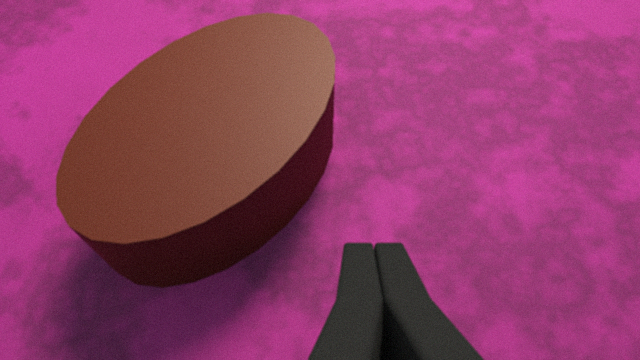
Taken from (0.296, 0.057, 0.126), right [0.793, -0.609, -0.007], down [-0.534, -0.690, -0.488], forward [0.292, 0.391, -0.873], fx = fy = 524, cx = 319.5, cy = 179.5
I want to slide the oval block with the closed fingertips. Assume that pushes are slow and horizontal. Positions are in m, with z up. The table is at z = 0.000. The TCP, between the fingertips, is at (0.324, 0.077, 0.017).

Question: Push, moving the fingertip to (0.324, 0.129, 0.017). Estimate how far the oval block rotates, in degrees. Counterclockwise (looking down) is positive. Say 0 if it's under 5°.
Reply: 24

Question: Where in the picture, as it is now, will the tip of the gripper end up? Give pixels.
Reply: (235, 133)
